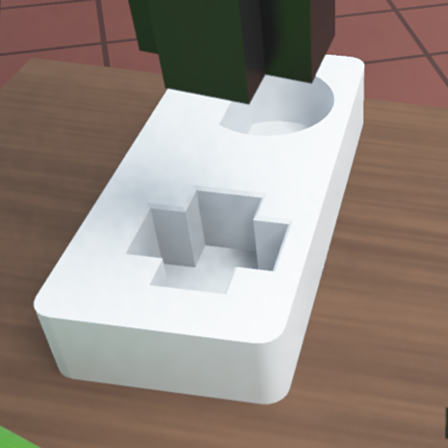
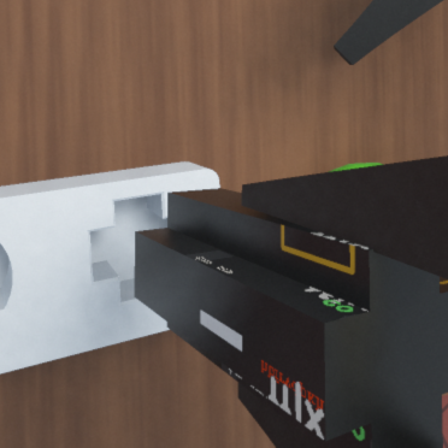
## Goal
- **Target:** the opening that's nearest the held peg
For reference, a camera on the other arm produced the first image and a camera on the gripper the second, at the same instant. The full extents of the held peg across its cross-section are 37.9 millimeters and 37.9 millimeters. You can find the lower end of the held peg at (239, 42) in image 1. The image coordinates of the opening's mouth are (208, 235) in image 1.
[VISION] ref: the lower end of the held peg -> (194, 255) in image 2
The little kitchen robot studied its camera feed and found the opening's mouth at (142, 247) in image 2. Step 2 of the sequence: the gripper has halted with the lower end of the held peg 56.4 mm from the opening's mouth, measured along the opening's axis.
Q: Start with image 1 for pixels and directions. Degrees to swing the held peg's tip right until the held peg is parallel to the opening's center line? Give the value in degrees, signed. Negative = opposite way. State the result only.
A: -1
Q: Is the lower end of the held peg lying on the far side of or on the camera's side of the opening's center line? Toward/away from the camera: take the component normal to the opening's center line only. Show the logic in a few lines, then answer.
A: Image 1: tip at (239, 42), opening at (208, 235)
Image 2: tip at (194, 255), opening at (142, 247)
Let g be the gap along the axis, d the offset away from image 1's camera, and s the offset to the right in image 1
s ≈ 12.9 mm
In image 1 it looks 39.9 mm out along the axis: 0.76 g + 0.64 d - 0.03 s = 39.9
In image 2 it looks -8.6 mm across the axis (down is positive): 0.94 d - 0.35 s = -8.6
Solving: g = 56.7 mm, d = -4.3 mm
So: Camera's side
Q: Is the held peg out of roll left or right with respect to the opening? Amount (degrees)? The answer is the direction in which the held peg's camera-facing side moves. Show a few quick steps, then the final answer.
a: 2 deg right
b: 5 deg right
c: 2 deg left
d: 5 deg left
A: Across its tip, its midline runs from (156, 27) to (324, 58)
Matched to the opening, that would run from (153, 31) to (326, 53)
So it's rolled about 5° left
So: d
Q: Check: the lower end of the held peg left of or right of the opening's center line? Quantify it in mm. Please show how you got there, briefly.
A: Tip at (239, 42), opening at (208, 235)
Gap along the axis ≈ 56.4 mm
Pushed straight in, it lands at (259, 240)
Its miss has a component of 49.4 px right
Scale that way ≈ 3.82 px/mm
Offset = 49.4 / 3.82 = 12.9 mm
So: Right, 12.9 mm
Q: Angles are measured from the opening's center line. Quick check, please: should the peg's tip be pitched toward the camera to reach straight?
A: Yes
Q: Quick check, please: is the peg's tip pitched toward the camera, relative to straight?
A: No
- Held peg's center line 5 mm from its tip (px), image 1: (237, 22)
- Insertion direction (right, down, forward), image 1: [-0.03, 0.71, 0.70]
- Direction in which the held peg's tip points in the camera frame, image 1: [-0.04, 0.61, 0.79]
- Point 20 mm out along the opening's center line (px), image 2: (158, 263)
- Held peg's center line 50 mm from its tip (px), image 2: (310, 309)
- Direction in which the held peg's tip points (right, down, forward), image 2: [-0.49, 0.04, 0.87]
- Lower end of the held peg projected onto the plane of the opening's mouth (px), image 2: (138, 213)
